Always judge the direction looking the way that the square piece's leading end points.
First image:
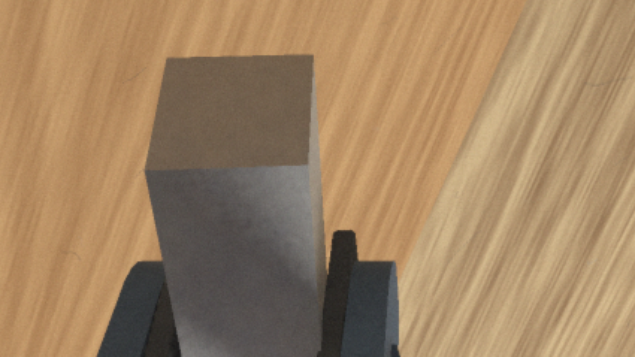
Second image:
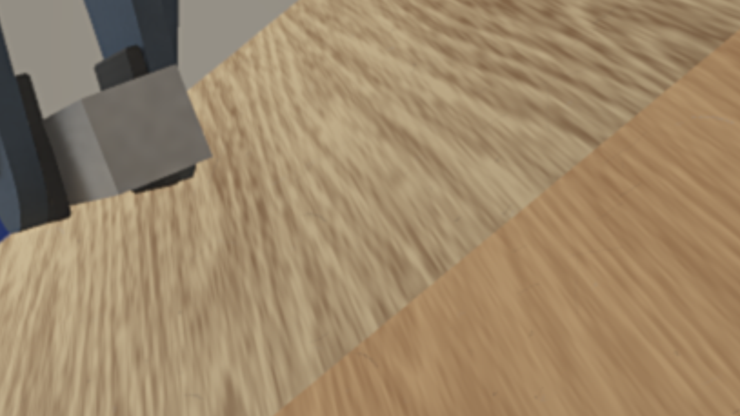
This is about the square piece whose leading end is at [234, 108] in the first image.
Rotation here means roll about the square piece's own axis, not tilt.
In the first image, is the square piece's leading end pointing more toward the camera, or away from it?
toward
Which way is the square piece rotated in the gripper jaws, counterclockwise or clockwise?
clockwise
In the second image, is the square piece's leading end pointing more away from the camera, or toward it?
toward
